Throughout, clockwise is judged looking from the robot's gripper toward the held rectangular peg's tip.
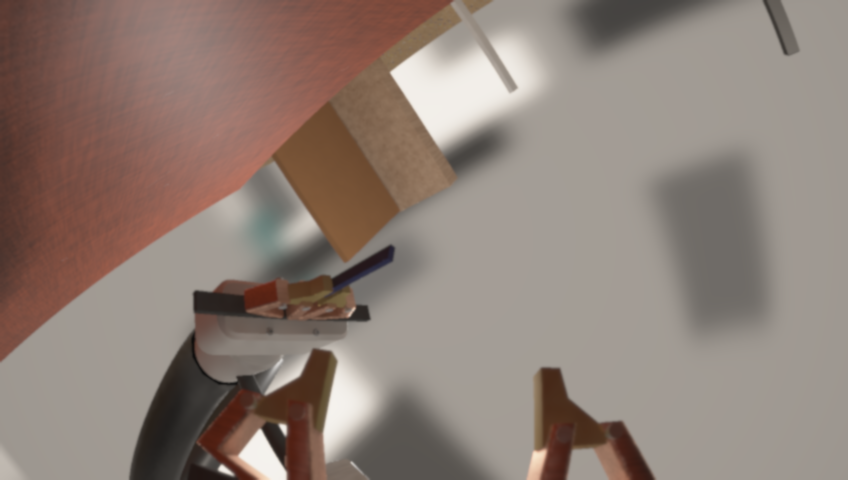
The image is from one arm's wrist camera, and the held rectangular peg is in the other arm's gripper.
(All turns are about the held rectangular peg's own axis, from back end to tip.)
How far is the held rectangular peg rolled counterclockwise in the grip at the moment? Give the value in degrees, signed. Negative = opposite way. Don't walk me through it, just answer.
25.8
